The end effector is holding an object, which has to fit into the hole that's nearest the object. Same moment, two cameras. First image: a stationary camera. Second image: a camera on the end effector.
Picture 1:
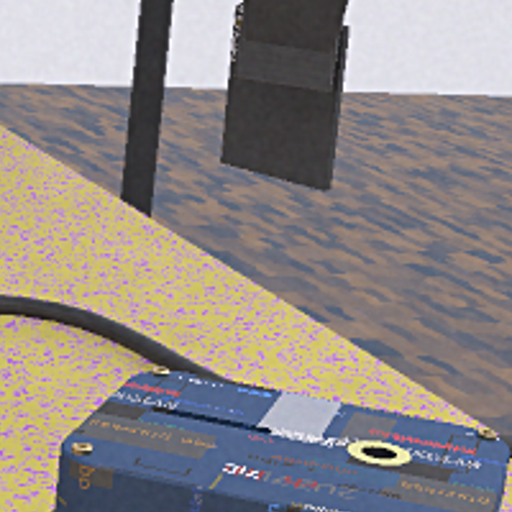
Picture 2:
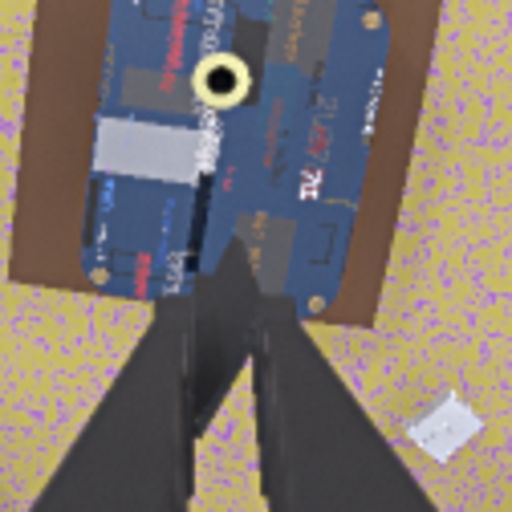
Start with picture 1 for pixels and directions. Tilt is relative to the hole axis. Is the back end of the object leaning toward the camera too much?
Yes
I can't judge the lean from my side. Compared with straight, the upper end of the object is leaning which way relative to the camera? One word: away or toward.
toward
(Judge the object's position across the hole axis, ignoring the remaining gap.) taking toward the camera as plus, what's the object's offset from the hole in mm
+1.9 mm
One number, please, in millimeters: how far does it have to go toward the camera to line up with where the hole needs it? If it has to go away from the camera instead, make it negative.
-1.9 mm
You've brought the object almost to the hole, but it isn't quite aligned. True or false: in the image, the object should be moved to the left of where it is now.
True
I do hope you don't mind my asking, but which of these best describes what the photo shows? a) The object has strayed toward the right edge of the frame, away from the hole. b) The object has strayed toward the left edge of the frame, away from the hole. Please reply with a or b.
a
